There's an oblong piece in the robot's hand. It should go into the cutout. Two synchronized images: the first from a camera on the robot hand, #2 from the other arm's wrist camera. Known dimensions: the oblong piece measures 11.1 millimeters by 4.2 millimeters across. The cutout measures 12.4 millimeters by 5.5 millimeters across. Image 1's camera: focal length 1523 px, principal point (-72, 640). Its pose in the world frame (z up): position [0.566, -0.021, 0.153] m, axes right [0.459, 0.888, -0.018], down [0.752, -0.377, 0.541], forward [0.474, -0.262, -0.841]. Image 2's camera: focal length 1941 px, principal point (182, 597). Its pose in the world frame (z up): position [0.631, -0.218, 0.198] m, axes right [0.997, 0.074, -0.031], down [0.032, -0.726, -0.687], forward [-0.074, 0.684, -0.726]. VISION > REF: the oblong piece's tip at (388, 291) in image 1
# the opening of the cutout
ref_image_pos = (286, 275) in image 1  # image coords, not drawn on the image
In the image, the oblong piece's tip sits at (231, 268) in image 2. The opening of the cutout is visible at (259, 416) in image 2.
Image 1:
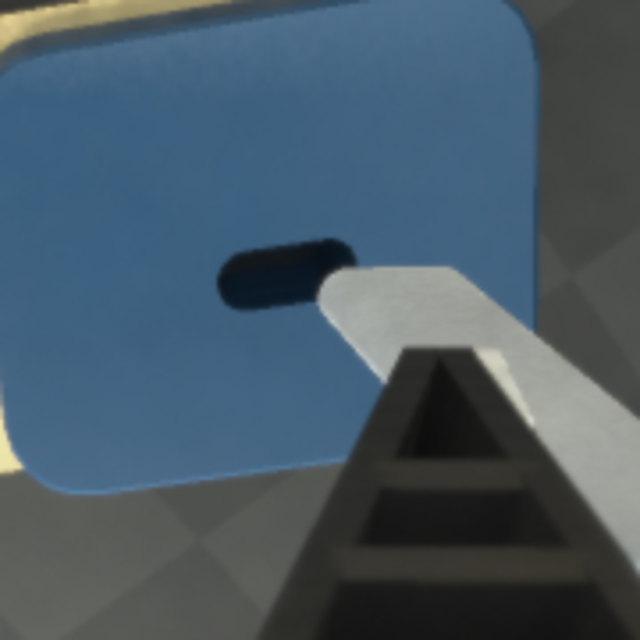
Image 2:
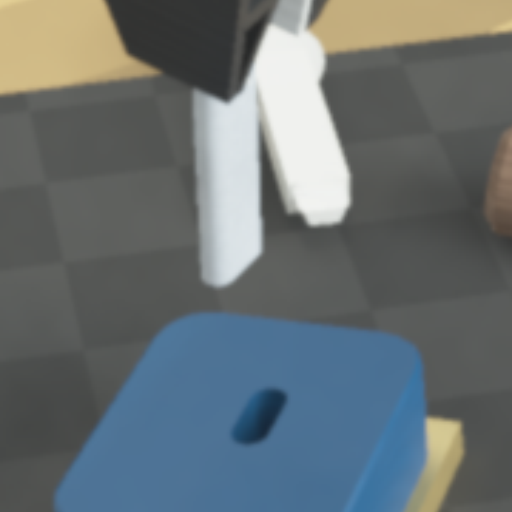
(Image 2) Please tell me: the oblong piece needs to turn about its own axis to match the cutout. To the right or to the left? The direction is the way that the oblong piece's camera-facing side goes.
Right
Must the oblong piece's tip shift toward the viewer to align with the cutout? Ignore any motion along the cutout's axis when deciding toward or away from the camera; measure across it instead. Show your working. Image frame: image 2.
Image 2: tip at (231, 268), cutout at (259, 416)
Image 1: tip at (388, 291), cutout at (286, 275)
Let g be the gap along the axis, d the offset away from image 2's camera, and s the offset to the right in image 2
s ≈ -0.6 mm
In image 2 it looks 19.8 mm out along the axis: 0.78 g + 0.62 d = 19.8
In image 1 it looks 5.0 mm across the axis (right is positive): 0.99 d - 0.12 s = 5.0
Solving: g = 21.4 mm, d = 5.0 mm
Final answer: Yes
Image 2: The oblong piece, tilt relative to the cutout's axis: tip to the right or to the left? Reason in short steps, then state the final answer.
Tip at (231, 268)
20 mm back along its center line: (226, 131)
If it were straight, that would be at (210, 135)
The difference has a component of 16.5 px to the right
At about 8.0 px/mm, that's 16.5 / 8.0 = 2.1 mm
Its back end leans asin(2.1 / 20) = 6° that way, so its tip points to the left
Final answer: Left
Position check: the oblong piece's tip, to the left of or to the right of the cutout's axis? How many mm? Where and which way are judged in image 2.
Left, 0.6 mm
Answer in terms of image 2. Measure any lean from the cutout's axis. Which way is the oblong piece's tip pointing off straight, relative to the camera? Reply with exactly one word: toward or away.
toward
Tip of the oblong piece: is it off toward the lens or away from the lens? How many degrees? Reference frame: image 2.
Toward the lens, 2°
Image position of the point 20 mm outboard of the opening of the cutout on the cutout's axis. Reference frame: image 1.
(331, 330)
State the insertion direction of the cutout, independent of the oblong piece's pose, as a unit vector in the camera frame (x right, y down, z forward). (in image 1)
[0.04, -0.43, 0.90]
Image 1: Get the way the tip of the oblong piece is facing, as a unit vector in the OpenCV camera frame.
[-0.04, -0.49, 0.87]
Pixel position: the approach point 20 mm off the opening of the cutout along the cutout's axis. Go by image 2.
(240, 297)
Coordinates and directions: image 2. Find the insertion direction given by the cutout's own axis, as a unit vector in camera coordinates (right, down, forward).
[0.15, 0.71, 0.68]
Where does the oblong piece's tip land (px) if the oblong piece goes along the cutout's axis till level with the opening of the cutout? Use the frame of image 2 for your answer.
(251, 395)
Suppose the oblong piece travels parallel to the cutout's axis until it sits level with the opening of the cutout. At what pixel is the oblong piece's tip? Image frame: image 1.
(332, 237)
